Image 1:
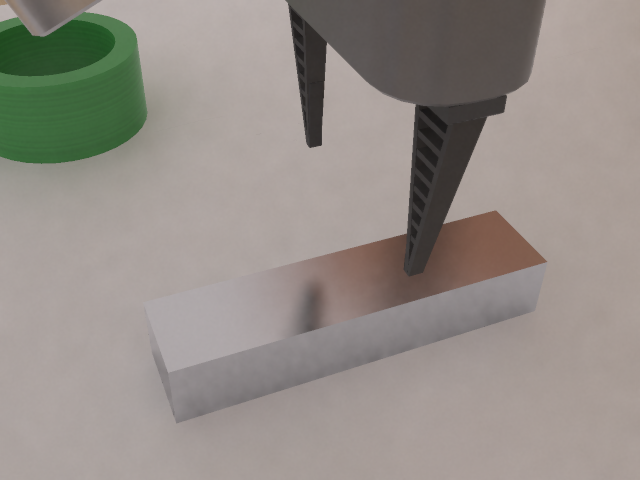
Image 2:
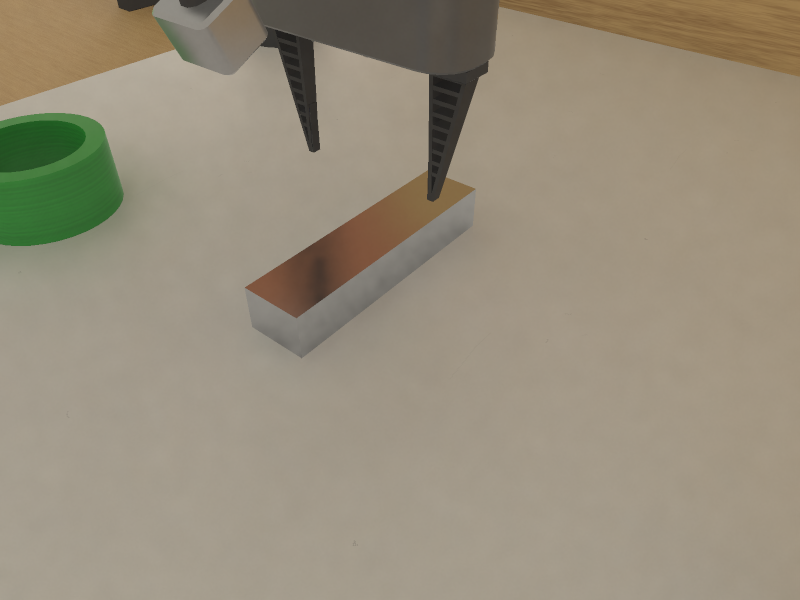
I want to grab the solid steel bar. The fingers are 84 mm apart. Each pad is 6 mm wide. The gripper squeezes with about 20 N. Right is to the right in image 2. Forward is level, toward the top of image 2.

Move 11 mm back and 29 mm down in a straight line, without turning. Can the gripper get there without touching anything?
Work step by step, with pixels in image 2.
Path of the gripper's tip: [370, 173] to [371, 226]
Height above the table: 70 mm to 41 mm
Nothing is in the way.
Answer: Yes.
